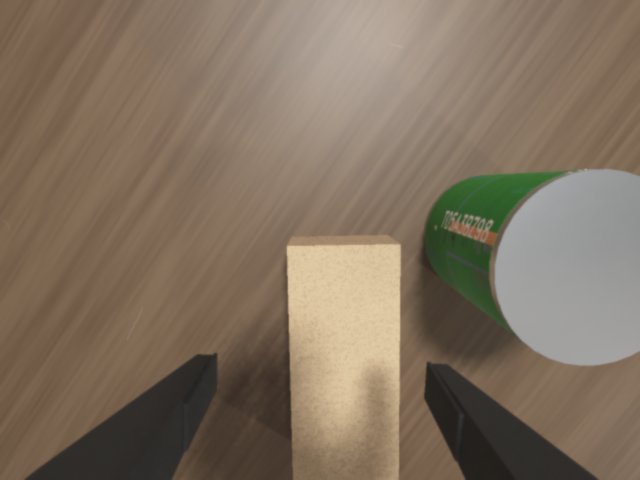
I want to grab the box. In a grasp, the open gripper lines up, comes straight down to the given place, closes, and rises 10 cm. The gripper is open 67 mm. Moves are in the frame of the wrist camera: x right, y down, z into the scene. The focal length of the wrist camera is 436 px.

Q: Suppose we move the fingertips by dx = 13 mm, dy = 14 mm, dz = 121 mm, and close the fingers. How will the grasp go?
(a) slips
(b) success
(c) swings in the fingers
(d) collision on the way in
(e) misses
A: b

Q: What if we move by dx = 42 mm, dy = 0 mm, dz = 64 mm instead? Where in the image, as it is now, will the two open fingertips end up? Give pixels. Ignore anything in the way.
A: (339, 330) and (481, 335)

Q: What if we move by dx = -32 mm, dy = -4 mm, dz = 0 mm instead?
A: (117, 358) and (324, 366)
